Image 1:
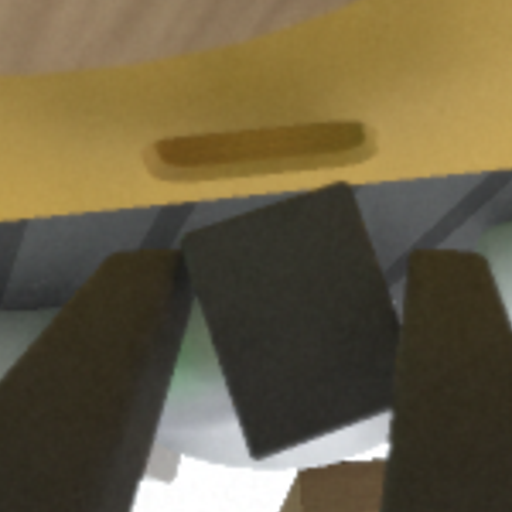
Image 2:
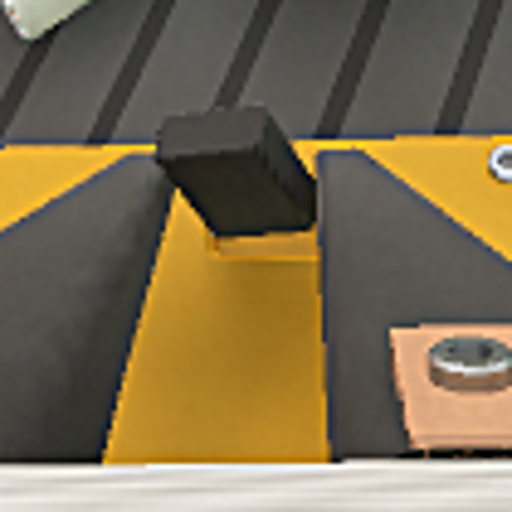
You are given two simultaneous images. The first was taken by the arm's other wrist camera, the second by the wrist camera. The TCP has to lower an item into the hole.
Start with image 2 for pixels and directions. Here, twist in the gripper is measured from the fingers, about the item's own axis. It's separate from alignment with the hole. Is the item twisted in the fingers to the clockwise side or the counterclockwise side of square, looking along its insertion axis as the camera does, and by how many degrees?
the clockwise side, 9.6 degrees
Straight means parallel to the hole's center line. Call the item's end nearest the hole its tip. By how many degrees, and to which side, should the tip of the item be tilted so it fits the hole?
9.6° to the left
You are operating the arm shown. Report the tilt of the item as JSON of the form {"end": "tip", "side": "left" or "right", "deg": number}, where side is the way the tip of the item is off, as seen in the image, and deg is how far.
{"end": "tip", "side": "right", "deg": 9.6}
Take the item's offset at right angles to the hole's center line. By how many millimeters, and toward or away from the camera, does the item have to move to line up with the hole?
2.1 mm away from the camera.
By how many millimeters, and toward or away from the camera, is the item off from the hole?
2.1 mm toward the camera.
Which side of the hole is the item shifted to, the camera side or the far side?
The camera side, 2.1 mm.
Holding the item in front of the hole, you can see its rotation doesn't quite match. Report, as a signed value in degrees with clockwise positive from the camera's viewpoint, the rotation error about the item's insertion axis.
+3.4 degrees
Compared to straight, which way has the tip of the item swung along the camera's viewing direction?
Toward the camera
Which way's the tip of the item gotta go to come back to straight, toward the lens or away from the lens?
Away
